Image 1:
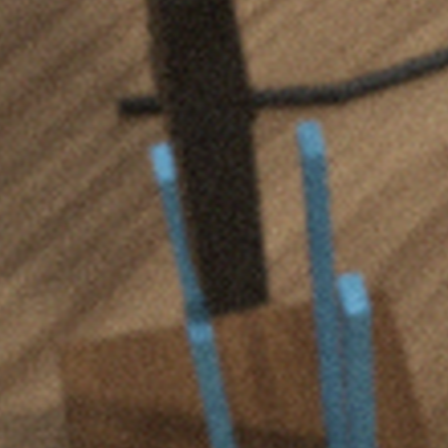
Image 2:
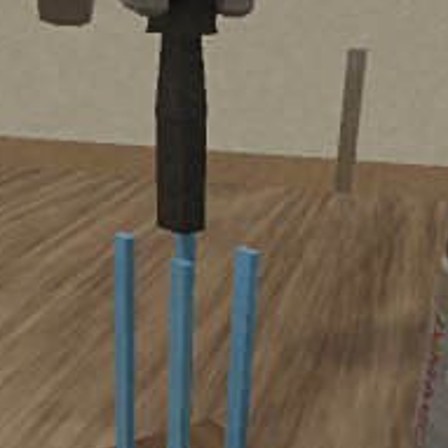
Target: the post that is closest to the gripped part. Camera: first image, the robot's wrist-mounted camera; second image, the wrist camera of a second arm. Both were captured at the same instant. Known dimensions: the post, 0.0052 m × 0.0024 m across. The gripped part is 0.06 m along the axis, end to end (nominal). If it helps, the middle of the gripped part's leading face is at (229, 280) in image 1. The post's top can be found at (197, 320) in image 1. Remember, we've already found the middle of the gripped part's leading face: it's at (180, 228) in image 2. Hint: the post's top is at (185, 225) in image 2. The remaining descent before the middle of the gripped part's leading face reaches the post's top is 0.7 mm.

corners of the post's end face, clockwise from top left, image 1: (182, 303), (205, 299), (213, 338), (190, 342)
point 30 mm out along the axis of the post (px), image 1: (149, 89)
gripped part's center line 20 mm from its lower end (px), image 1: (208, 132)
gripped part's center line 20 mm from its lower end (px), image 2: (181, 135)
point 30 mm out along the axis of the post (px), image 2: (189, 85)
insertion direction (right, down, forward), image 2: [-0.02, 0.89, 0.45]
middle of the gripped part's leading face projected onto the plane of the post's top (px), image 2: (180, 232)
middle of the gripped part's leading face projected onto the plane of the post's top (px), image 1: (229, 285)

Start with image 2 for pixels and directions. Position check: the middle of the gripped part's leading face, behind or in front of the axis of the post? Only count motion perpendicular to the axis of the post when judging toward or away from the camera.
in front

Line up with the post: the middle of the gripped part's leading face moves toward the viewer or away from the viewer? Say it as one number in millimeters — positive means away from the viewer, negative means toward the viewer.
5.5

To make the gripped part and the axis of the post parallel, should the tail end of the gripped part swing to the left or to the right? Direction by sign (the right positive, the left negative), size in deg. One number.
1

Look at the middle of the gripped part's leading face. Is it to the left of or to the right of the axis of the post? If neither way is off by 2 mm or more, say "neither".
neither
